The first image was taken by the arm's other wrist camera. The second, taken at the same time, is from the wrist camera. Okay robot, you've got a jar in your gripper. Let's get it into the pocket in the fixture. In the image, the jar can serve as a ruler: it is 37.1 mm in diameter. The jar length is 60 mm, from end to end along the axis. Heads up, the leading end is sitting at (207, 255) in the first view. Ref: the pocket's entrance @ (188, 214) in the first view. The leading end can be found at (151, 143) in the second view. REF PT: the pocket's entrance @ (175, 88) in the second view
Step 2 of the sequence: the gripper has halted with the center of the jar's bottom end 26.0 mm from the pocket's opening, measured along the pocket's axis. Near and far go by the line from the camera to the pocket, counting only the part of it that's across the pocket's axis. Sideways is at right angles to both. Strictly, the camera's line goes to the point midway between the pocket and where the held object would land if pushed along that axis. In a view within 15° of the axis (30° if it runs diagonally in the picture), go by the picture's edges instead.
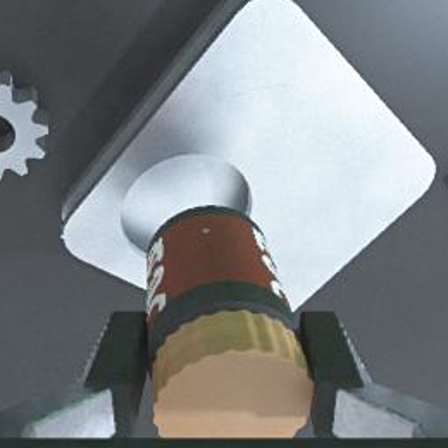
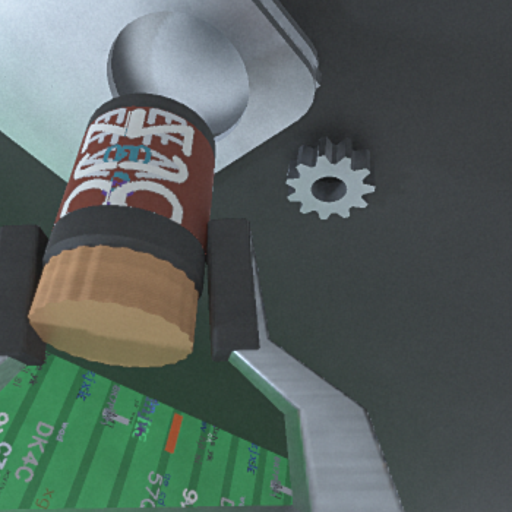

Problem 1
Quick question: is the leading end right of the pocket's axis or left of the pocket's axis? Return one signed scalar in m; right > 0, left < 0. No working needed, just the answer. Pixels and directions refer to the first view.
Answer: 0.001

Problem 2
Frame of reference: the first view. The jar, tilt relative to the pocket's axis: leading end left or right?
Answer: Right

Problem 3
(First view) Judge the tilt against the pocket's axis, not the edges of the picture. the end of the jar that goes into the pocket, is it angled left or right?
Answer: right

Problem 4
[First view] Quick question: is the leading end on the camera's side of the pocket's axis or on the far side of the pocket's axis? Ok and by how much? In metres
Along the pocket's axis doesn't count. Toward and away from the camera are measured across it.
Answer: 0.002 m to the camera's side

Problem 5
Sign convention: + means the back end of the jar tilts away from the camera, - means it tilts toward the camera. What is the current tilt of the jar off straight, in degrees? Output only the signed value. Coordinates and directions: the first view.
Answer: -8

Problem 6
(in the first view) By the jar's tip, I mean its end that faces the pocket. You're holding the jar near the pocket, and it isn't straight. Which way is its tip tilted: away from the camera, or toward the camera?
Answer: away
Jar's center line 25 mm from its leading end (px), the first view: (216, 306)
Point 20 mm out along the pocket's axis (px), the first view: (202, 249)
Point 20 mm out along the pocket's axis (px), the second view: (157, 124)
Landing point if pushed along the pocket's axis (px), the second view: (175, 94)
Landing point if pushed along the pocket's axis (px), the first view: (188, 209)
